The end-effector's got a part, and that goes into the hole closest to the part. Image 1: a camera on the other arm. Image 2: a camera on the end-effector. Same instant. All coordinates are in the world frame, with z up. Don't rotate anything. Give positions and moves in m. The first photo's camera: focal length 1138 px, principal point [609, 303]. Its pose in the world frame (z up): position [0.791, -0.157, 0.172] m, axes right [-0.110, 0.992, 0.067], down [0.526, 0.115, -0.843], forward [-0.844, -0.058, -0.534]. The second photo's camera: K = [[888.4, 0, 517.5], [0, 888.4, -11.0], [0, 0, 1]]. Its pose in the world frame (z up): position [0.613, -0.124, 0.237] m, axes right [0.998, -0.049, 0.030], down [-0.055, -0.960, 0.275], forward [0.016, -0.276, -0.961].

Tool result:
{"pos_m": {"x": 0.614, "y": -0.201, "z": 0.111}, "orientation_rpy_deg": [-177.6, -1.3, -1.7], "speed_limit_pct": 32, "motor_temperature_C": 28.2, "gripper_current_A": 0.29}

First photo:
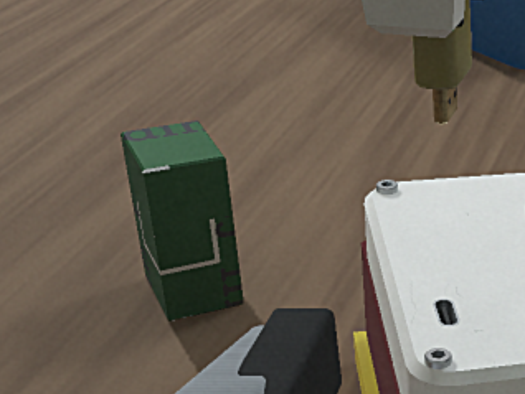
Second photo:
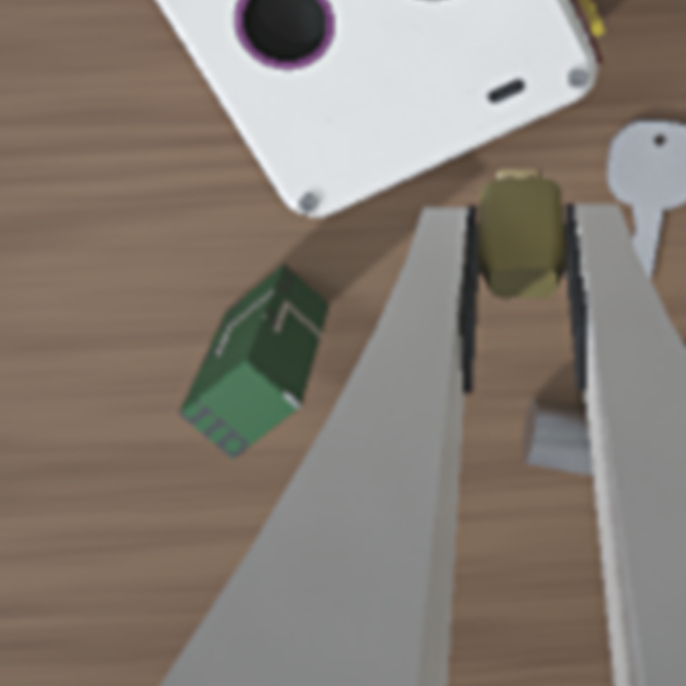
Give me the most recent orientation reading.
[-177.6, -1.3, -1.7]
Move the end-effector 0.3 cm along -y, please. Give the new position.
{"x": 0.614, "y": -0.204, "z": 0.111}
